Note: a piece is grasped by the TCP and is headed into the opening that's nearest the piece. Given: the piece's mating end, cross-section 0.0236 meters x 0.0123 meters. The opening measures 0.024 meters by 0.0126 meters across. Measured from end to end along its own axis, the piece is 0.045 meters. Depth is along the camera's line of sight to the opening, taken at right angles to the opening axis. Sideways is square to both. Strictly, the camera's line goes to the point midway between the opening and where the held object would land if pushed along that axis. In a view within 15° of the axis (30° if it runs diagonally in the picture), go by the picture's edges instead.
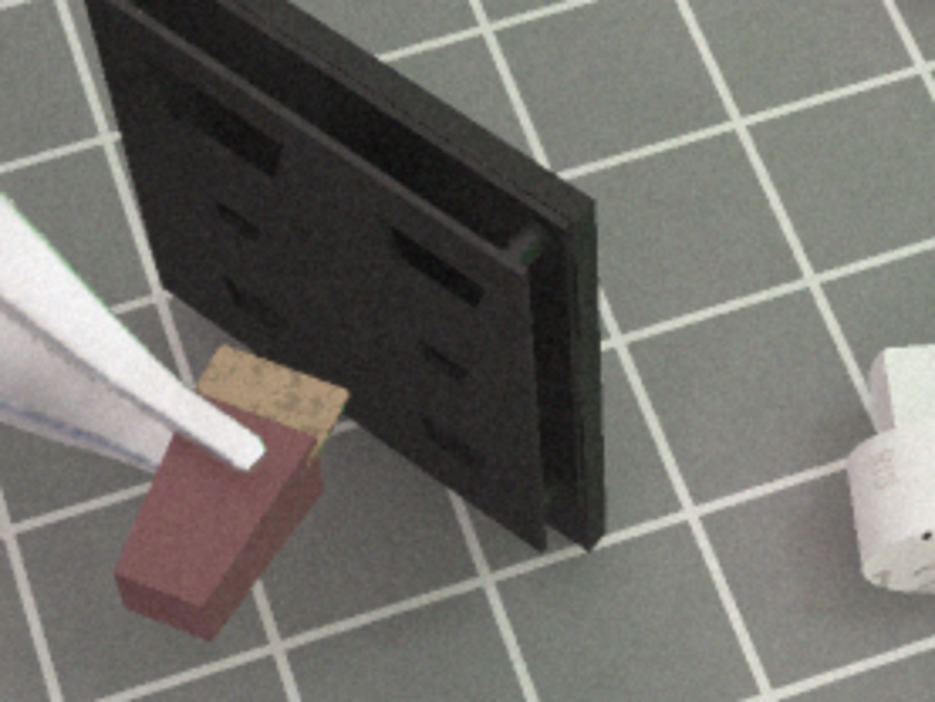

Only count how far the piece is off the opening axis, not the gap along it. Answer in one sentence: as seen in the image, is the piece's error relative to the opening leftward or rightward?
Its error is leftward.
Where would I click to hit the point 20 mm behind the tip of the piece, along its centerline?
[234, 482]
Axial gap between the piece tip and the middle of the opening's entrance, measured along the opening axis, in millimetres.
30 mm
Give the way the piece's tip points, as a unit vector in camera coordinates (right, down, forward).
[0.39, -0.79, 0.48]
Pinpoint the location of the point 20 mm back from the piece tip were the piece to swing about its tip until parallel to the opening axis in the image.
[208, 470]
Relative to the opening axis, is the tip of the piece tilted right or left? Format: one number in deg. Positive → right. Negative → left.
-13.0
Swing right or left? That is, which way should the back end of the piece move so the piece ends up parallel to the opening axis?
Left
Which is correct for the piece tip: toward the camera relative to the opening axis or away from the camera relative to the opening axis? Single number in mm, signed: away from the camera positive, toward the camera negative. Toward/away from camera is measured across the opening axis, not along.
6
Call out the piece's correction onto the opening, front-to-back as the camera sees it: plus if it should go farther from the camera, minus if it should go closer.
-6 mm
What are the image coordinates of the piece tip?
[289, 386]
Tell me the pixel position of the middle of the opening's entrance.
[432, 272]
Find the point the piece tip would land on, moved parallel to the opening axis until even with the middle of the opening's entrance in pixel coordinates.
[407, 266]
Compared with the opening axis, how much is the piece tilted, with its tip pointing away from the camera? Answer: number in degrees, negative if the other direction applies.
8.0
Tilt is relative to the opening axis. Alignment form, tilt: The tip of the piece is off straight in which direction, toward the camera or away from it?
The tip is off straight by 8.0° away from the camera.
